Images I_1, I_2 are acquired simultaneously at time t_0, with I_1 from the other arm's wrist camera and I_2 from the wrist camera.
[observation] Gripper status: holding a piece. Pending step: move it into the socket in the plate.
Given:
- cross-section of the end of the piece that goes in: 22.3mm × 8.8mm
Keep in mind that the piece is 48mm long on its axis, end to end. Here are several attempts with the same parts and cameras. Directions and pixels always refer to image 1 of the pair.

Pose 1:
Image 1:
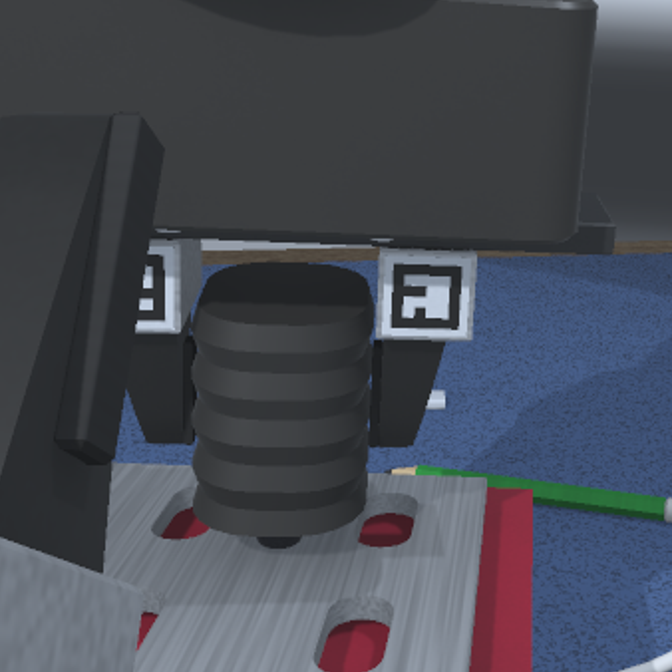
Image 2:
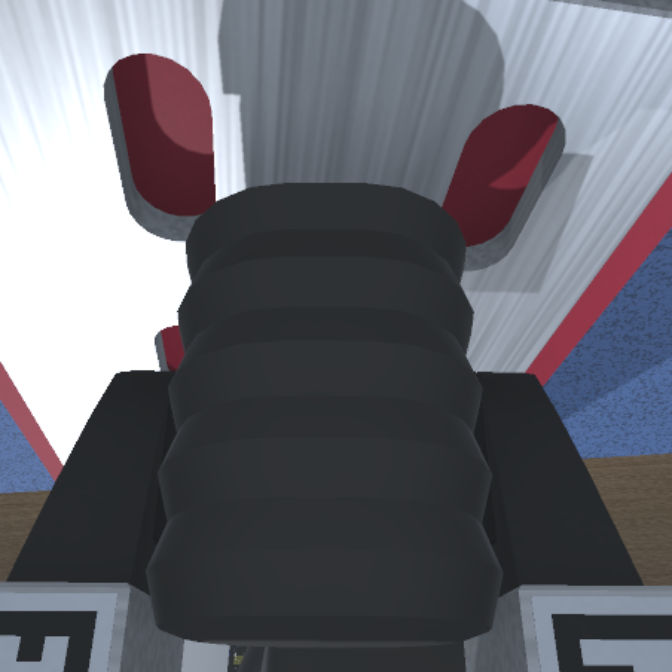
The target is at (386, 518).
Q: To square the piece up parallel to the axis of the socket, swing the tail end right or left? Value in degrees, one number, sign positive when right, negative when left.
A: -1
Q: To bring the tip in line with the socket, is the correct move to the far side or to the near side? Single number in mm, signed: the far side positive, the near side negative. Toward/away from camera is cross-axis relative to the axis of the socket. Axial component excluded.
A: 4.8
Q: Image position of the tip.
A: (282, 519)

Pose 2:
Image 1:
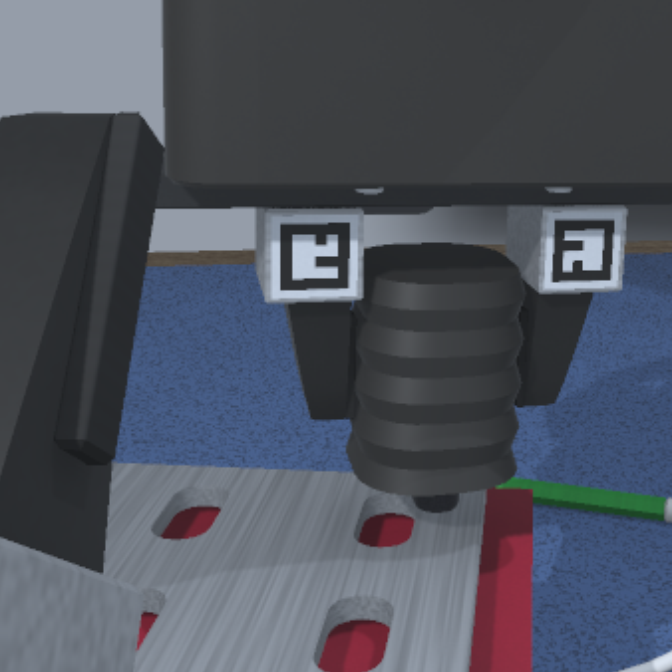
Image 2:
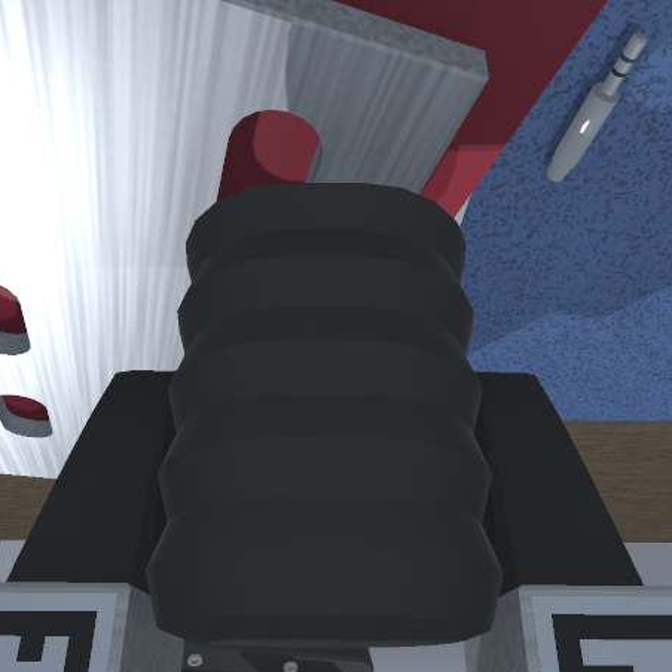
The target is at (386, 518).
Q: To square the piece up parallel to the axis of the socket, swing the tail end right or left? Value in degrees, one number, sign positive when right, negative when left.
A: 0
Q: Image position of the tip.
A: (429, 490)
